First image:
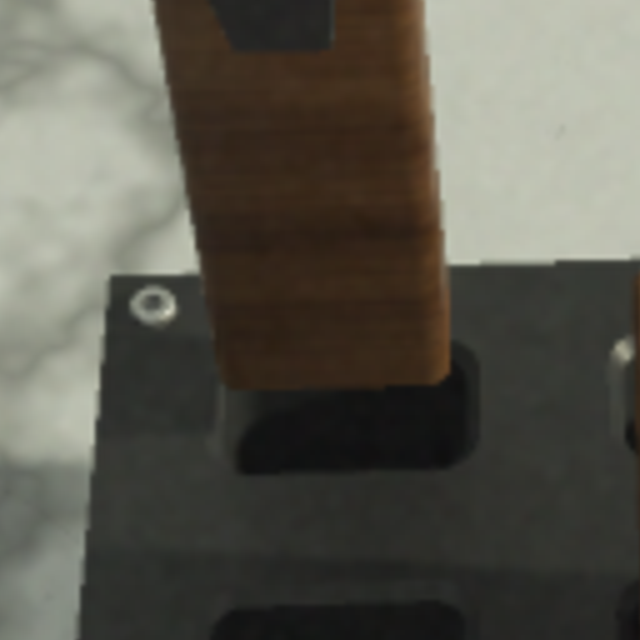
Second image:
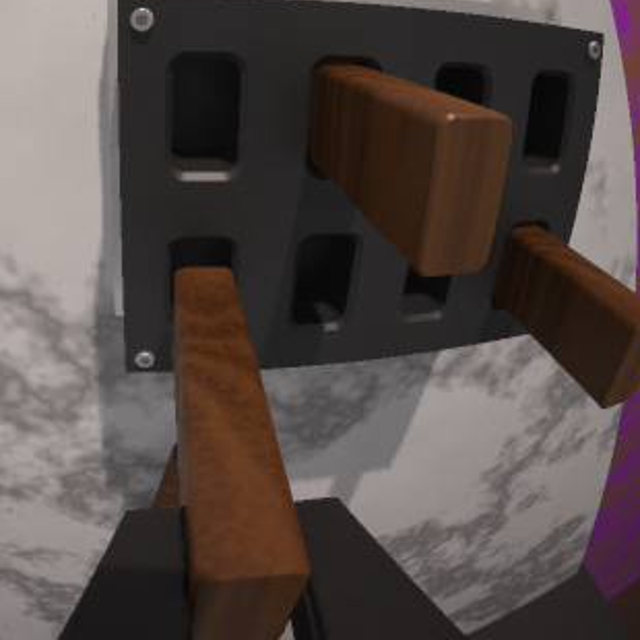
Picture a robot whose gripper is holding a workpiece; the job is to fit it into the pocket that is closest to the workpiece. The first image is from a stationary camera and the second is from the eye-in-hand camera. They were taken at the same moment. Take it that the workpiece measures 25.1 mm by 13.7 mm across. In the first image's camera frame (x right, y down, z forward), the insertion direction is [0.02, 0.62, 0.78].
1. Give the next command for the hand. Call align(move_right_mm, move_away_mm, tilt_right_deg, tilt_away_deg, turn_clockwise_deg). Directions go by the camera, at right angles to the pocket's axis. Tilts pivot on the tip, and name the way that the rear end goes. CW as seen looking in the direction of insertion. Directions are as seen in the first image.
align(-0.1, -0.7, 0, 0, 0)
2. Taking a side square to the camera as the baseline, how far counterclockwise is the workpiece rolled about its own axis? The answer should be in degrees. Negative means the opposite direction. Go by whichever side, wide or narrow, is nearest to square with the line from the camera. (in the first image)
-7
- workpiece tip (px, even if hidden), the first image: x=335, y=341
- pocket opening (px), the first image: x=344, y=406
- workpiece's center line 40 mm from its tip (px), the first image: x=302, y=90
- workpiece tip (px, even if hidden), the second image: x=201, y=312
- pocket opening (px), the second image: x=201, y=289
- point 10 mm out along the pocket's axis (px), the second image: x=204, y=310
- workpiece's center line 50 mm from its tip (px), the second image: x=224, y=472
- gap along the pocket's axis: 11 mm
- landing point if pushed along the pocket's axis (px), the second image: x=198, y=289
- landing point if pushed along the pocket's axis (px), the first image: x=343, y=401
